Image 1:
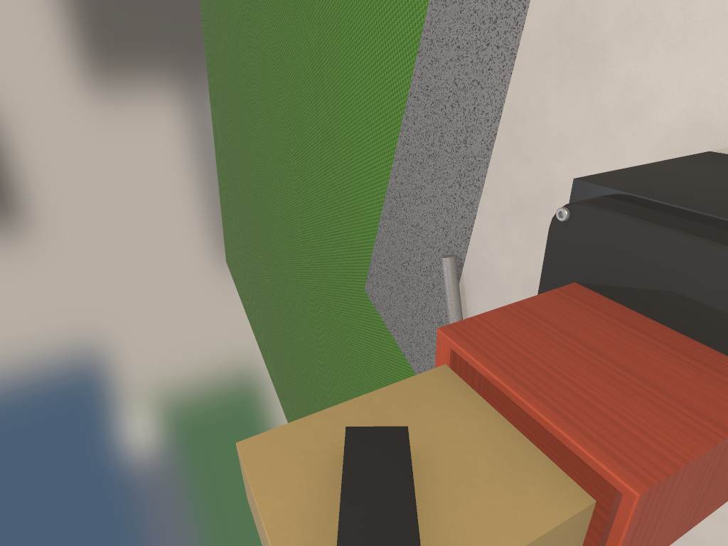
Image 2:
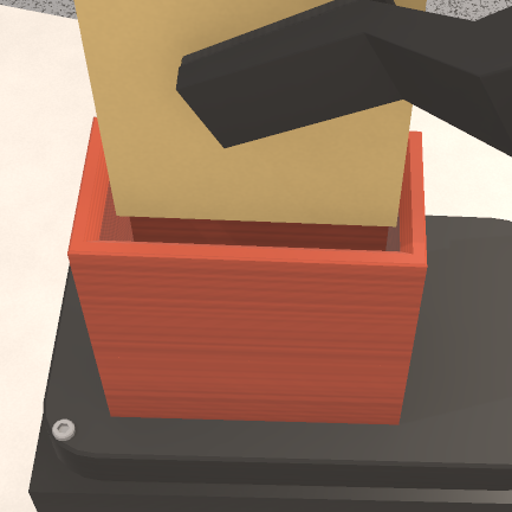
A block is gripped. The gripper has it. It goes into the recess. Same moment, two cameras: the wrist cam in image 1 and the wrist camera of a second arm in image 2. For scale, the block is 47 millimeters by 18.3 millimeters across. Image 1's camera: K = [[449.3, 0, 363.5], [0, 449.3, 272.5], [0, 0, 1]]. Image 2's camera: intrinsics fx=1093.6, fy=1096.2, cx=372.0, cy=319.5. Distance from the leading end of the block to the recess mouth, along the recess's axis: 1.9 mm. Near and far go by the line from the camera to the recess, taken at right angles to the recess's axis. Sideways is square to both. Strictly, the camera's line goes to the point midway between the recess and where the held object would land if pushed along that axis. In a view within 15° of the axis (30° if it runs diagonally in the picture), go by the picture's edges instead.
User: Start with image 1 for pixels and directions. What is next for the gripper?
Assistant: It's lined up and straight, so guide it straight in.
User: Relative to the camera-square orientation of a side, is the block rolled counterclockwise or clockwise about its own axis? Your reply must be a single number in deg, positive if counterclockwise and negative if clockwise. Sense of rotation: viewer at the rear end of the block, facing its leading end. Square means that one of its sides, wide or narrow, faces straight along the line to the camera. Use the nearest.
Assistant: 32
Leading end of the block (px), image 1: (503, 448)
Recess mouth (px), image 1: (505, 442)
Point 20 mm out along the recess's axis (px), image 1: (438, 475)
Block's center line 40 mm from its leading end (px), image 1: (353, 523)
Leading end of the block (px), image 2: (260, 180)
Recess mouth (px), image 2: (254, 187)
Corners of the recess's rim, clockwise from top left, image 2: (114, 134), (398, 146), (401, 244), (97, 232)
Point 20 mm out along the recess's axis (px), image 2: (251, 105)
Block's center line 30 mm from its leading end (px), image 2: (256, 48)
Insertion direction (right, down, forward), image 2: [-0.07, 0.56, 0.83]
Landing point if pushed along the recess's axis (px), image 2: (260, 188)
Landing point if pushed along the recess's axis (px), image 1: (509, 445)
